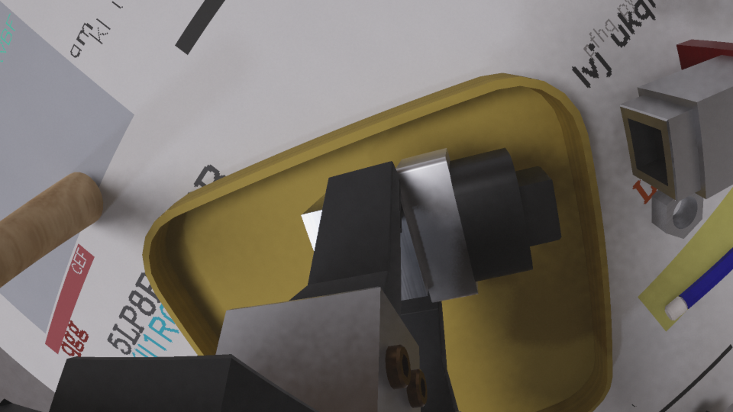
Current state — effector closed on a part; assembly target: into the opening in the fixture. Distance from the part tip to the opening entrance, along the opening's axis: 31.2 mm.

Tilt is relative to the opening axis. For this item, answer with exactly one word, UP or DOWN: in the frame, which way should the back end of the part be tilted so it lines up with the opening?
DOWN
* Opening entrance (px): [648, 151]
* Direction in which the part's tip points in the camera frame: [0.93, -0.22, -0.29]
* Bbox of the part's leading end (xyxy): [540, 167, 561, 237]
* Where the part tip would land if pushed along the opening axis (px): [655, 154]
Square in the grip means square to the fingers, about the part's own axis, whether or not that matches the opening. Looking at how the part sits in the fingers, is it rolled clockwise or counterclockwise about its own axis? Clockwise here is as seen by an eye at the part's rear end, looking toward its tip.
Counterclockwise
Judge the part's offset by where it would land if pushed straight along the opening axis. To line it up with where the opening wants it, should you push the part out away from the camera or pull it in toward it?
Push out
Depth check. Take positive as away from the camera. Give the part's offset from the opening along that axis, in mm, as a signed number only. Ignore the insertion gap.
-3.2
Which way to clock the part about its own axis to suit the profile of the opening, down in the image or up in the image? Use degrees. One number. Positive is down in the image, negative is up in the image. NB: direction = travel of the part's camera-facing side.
8
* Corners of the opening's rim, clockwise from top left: [627, 118], [660, 130], [668, 186], [636, 168]
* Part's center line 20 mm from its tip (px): [468, 219]
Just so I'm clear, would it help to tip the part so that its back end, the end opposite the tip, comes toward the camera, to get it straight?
Yes
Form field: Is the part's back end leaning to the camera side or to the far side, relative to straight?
The back end leans 7° to the far side.
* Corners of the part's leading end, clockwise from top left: [540, 167], [552, 180], [561, 237], [549, 217]
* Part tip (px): [551, 200]
